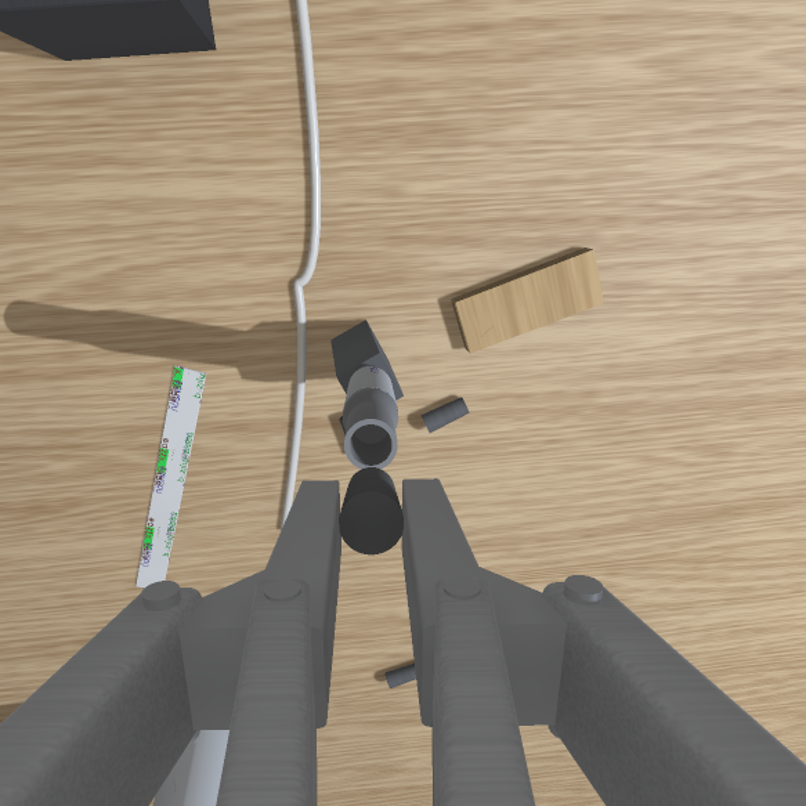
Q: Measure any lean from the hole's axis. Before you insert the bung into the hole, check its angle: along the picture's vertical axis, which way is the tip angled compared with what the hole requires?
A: Down
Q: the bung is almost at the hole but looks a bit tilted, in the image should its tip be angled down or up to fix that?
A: its tip should be angled up.
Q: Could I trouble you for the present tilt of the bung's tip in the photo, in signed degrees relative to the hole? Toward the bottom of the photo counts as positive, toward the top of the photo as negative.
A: +5°
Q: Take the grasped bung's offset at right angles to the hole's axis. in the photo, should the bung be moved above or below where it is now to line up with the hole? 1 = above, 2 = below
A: 1
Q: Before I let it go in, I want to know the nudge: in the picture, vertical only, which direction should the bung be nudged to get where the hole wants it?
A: Up
